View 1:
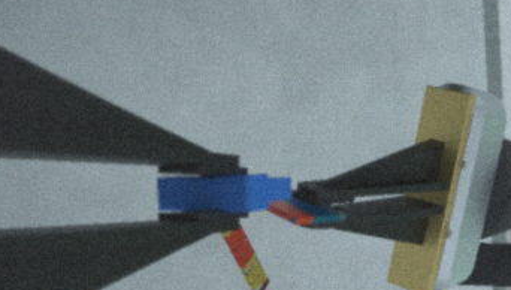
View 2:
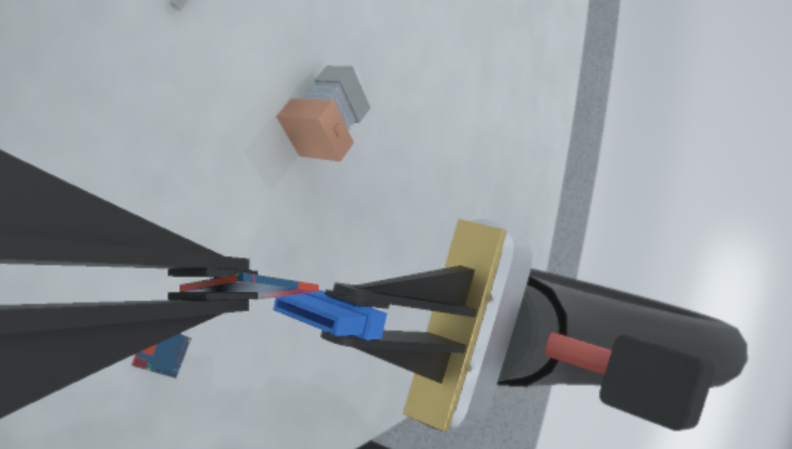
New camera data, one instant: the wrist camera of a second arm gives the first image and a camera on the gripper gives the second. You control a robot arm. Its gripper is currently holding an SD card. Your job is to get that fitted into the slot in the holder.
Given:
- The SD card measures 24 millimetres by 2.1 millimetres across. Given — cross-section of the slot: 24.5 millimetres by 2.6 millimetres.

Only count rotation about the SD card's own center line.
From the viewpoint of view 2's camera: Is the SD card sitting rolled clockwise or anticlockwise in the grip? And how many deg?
anticlockwise, 7°
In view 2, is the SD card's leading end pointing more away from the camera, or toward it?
away
